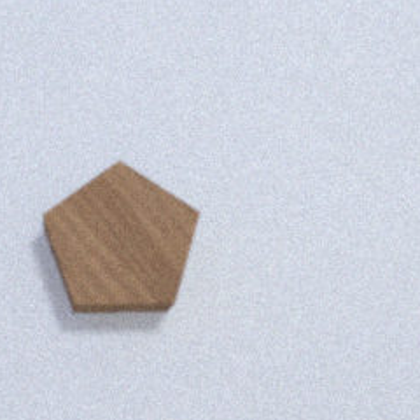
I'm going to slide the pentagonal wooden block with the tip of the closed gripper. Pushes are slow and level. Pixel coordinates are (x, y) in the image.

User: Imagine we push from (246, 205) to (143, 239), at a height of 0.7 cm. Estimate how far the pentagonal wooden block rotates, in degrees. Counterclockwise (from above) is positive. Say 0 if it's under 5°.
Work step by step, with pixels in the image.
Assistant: In the image, it goes mostly left.
The center of mass is at (120, 244).
The push's line passes through the center of mass.
Pushing left, through the center of mass, slides it with almost no turn.
Answer: 0
